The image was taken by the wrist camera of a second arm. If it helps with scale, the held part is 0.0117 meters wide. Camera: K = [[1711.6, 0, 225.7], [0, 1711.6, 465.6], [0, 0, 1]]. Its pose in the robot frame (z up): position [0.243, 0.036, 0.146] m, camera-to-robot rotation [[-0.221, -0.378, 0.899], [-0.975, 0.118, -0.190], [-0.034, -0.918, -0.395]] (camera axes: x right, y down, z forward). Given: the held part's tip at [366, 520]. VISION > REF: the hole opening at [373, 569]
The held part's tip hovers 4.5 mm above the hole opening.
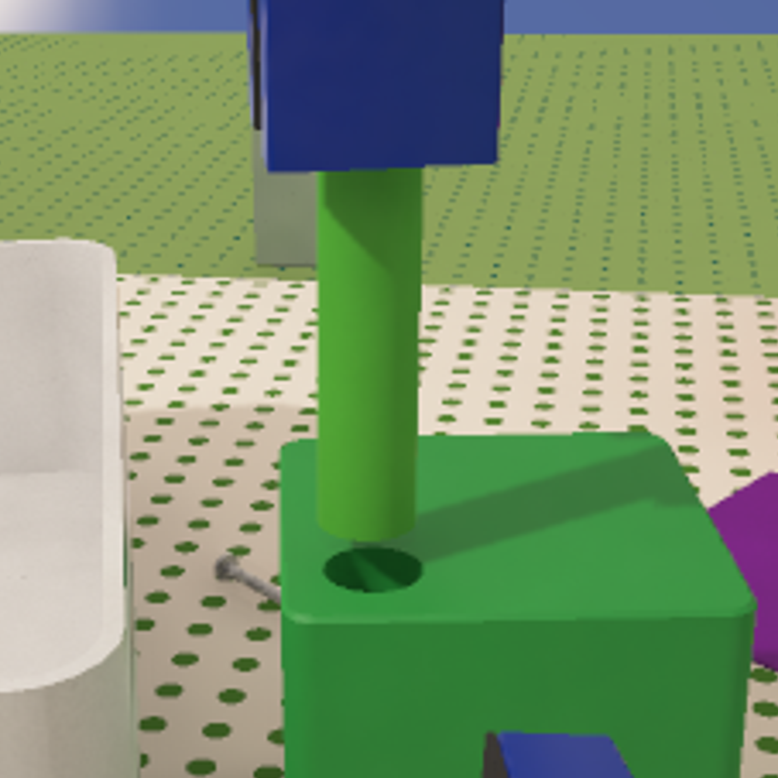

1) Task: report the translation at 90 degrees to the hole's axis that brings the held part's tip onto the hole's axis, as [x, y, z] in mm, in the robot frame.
[-4.2, 0.5, 0.0]
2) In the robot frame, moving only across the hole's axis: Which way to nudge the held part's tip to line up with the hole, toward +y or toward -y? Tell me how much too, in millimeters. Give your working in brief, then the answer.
Move to the right ≈ 0.8 mm, along [-0.29, -0.96, 0.00]
Move further from the camera ≈ -4.1 mm, along [0.96, -0.29, 0.00]
y: 0.8 × -0.96 + -4.1 × -0.29 = 0.4 mm
Answer: +y, 0.4 mm
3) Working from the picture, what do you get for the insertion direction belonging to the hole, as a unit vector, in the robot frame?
[0.00, 0.00, -1.00]
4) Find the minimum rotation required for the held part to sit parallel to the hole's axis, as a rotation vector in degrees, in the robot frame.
[-1, 0, 0]
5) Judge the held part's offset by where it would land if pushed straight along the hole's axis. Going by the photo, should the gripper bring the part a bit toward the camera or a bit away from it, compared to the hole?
A bit toward the camera, 4.1 mm.
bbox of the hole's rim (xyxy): [323, 547, 423, 592]
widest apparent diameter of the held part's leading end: 98 px
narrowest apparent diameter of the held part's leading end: 41 px
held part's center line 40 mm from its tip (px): [370, 191]
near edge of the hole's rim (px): [373, 592]
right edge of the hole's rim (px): [423, 569]
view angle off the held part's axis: 65 degrees
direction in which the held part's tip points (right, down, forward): [0.02, 0.92, 0.39]
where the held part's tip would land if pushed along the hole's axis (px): [366, 553]
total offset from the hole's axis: 4.2 mm
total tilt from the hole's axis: 1 degree
